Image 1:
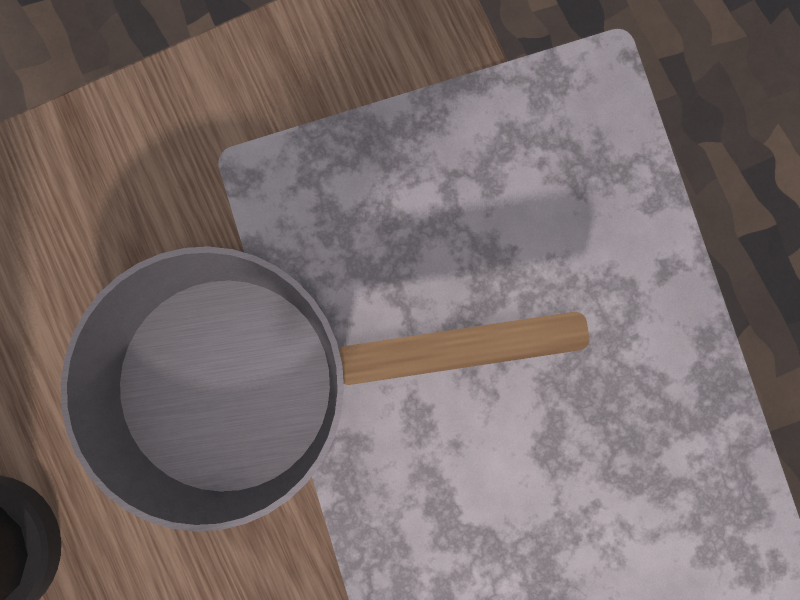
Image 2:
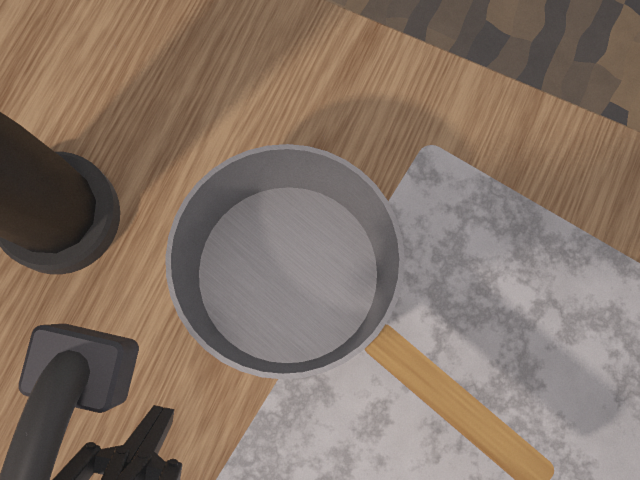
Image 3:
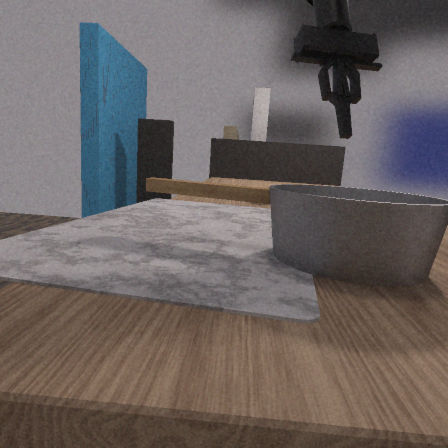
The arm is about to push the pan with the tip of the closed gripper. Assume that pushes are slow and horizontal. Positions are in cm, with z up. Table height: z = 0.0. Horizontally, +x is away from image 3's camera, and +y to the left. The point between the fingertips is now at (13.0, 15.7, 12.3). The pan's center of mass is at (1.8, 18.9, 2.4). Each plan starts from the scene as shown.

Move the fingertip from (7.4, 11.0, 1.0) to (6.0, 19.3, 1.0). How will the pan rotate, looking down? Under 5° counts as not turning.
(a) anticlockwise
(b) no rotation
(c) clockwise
a

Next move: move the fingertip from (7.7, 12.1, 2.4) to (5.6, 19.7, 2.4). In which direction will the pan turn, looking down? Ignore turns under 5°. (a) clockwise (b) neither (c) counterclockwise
c

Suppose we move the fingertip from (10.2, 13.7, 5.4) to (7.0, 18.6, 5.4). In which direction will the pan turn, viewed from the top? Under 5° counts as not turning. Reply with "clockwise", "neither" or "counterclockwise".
counterclockwise

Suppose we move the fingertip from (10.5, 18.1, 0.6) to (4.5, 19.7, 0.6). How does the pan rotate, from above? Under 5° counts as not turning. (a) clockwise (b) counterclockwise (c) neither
b

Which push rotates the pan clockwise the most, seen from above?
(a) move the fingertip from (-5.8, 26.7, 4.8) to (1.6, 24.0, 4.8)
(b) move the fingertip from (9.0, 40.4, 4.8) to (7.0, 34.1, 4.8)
(a)

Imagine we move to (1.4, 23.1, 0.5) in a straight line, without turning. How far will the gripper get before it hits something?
About 15.2 cm

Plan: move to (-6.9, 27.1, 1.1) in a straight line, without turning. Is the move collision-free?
No
